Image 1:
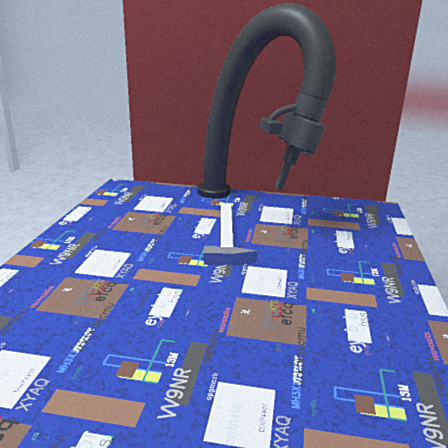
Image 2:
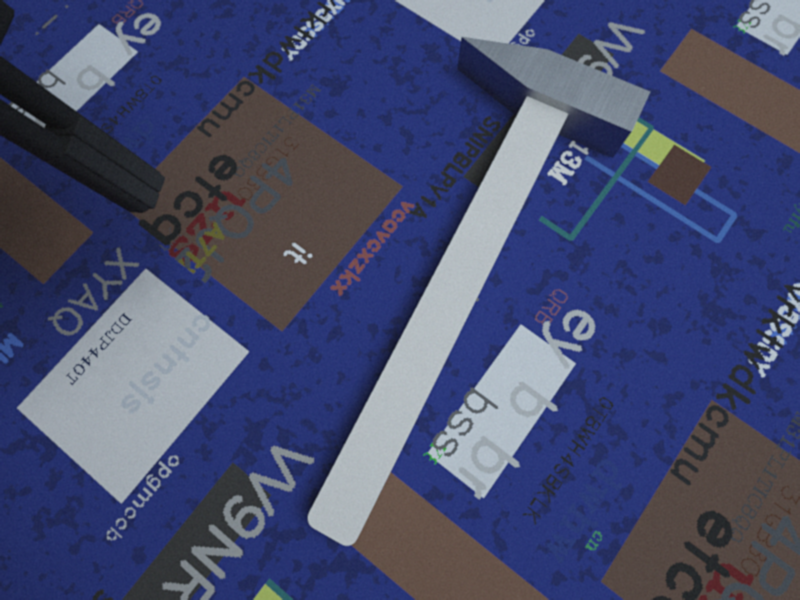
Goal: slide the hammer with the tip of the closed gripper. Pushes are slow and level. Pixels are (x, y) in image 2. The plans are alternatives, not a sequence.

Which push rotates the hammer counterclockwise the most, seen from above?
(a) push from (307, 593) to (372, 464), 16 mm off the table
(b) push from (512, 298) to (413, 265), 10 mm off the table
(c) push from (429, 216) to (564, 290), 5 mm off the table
(c)

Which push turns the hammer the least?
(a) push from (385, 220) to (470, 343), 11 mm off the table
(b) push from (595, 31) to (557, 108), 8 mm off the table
(b)

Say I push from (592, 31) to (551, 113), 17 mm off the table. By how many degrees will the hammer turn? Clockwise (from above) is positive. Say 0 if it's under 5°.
0
